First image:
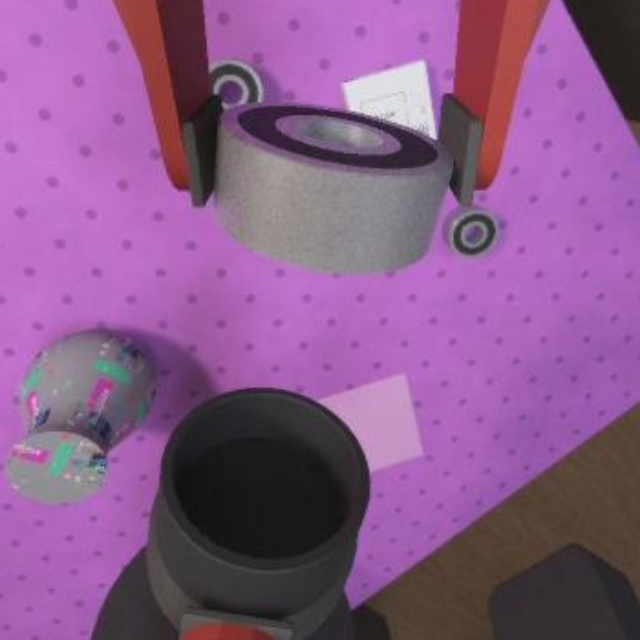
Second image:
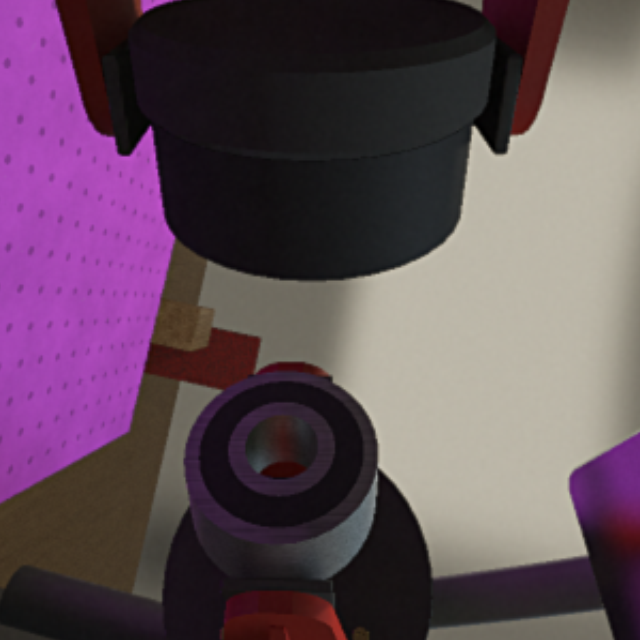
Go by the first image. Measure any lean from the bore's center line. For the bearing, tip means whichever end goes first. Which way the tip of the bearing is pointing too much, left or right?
It points too much to the right.
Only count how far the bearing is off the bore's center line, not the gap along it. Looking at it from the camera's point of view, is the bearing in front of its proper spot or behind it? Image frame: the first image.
behind
